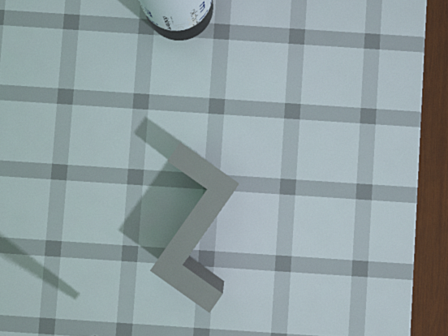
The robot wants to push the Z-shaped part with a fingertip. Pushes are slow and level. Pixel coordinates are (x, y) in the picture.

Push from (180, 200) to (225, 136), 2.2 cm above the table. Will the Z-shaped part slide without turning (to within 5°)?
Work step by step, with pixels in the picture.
In the picture, it goes mostly up.
The center of mass is at (197, 224).
The push's line passes left of the center of mass.
Pushing up, left of the center of mass, turns it clockwise.
Answer: No.
